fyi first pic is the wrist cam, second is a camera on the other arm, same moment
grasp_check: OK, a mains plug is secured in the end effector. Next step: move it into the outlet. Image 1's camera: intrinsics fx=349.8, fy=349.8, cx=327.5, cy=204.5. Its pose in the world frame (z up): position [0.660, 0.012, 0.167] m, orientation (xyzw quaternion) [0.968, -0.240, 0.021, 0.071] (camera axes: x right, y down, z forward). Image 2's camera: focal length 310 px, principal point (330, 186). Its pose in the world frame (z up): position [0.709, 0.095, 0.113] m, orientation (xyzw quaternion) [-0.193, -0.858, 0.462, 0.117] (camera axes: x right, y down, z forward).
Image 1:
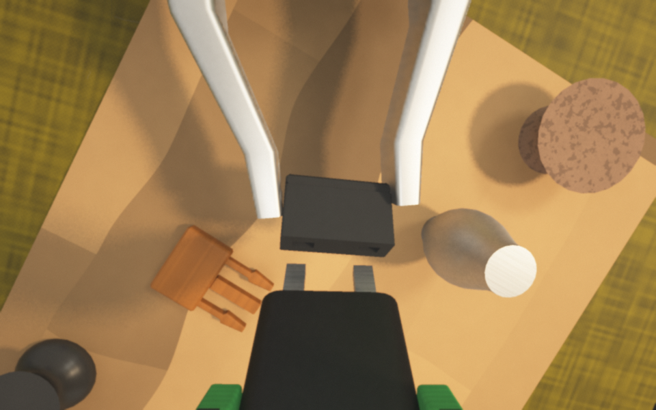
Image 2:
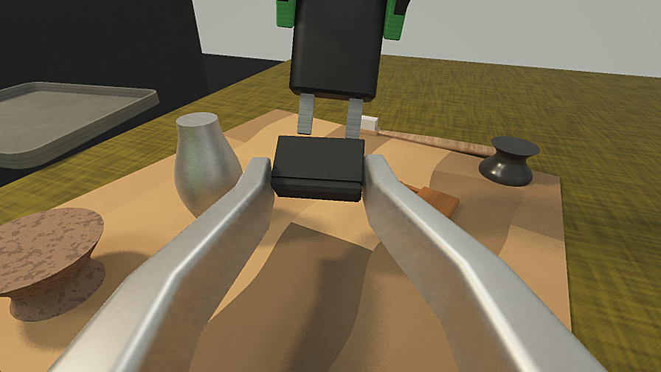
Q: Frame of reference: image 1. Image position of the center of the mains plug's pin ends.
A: (329, 267)
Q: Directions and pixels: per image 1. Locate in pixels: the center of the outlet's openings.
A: (335, 247)
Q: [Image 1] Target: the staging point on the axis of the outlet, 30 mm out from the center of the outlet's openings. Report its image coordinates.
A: (334, 343)
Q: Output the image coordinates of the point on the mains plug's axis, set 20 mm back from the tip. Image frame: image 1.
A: (329, 316)
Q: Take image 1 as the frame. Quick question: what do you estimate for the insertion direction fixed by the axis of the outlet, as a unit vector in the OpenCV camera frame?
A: [0.02, -0.88, 0.47]
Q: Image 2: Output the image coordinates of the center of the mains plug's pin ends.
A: (327, 137)
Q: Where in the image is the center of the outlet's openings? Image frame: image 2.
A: (322, 144)
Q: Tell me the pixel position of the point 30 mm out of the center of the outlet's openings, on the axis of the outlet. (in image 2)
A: (329, 89)
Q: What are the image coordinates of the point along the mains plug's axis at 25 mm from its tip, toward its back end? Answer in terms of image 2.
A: (333, 80)
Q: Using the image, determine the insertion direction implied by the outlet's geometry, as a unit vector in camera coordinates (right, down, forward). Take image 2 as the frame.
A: [-0.10, 0.92, -0.37]
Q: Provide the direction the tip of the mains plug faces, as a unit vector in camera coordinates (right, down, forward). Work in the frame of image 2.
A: [-0.10, 0.99, 0.14]
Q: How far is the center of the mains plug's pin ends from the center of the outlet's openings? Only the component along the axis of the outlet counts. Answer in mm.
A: 6.1 mm
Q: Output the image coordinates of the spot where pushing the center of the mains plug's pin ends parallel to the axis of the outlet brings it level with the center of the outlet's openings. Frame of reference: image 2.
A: (326, 148)
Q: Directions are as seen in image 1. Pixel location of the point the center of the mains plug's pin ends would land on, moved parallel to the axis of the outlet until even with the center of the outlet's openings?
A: (329, 250)
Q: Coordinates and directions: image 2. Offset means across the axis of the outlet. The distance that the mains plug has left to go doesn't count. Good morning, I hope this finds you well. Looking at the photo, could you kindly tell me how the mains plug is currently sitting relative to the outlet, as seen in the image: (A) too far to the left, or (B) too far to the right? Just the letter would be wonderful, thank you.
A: B
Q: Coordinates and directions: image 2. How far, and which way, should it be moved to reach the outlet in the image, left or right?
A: 2.1 mm left
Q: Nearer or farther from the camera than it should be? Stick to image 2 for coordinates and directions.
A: farther
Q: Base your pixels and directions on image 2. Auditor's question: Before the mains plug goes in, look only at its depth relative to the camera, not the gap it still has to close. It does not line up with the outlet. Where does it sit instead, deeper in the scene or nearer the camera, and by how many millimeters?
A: Deeper in the scene, 3.2 mm
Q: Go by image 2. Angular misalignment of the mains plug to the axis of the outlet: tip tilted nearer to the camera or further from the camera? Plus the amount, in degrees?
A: 29.7° further
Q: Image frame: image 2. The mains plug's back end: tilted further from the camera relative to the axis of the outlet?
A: No
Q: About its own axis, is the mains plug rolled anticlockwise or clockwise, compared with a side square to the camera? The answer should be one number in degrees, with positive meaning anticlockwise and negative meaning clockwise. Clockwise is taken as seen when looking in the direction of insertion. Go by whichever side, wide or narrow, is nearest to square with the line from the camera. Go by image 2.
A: -1.3
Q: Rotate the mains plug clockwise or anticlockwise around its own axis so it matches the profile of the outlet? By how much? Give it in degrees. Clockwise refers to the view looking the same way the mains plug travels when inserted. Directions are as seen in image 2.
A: 7.0° clockwise
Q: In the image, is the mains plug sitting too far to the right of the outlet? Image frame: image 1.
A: No
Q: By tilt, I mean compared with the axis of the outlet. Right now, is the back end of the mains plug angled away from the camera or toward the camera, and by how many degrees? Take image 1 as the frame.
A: Toward the camera, 29.7 degrees
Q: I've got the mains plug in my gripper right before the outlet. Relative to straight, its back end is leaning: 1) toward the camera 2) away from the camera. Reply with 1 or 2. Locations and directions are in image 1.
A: 1
